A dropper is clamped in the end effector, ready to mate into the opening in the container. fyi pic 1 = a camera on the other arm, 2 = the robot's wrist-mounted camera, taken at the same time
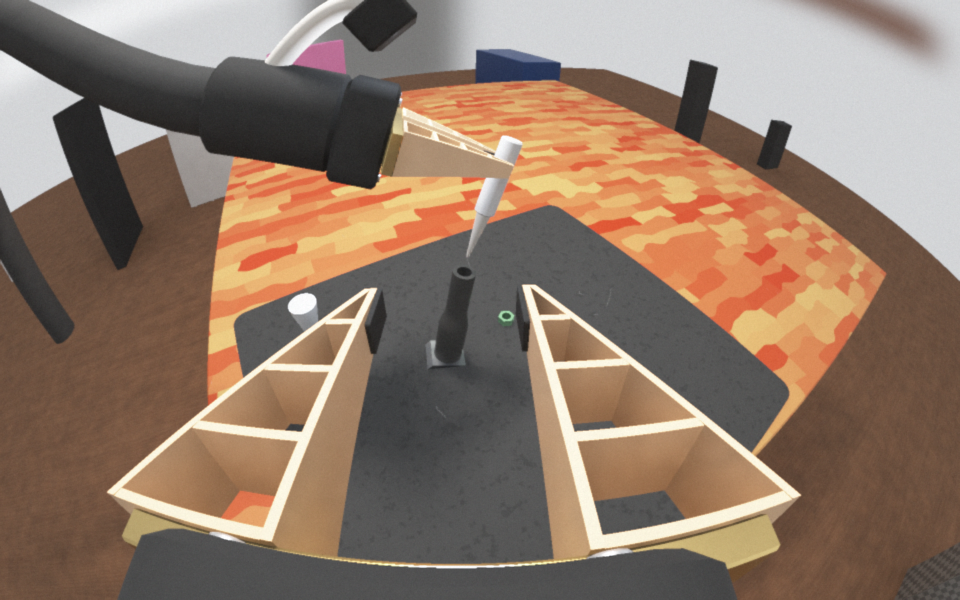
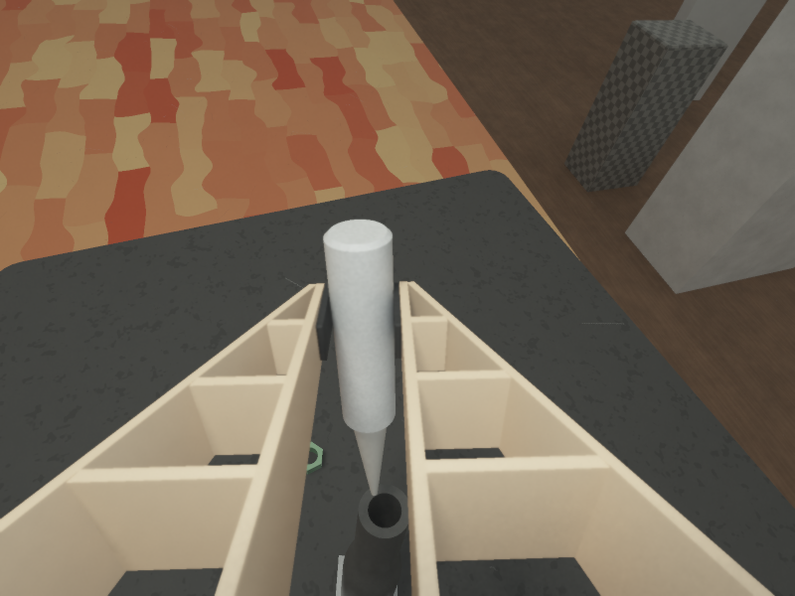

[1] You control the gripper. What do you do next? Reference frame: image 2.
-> Tilt the dropper's back end 8° right and 9° to the near side, pivoting on its tip. Shift the dropper 0.004 m right. Then guide it straight in.
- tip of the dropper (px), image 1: x=467, y=256
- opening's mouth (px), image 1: x=464, y=271
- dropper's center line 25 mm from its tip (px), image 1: x=479, y=224
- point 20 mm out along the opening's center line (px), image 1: x=469, y=248
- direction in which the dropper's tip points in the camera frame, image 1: [-0.33, 0.79, 0.51]
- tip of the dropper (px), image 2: x=374, y=492
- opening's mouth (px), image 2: x=384, y=510
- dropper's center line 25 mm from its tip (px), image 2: x=370, y=437
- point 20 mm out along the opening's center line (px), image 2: x=391, y=481
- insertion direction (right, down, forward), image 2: [-0.11, 0.73, 0.68]
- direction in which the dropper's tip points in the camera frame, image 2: [0.01, 0.84, 0.55]
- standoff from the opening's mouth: 0.010 m
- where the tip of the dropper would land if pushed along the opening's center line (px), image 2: x=371, y=506
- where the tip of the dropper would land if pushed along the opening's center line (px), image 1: x=465, y=268
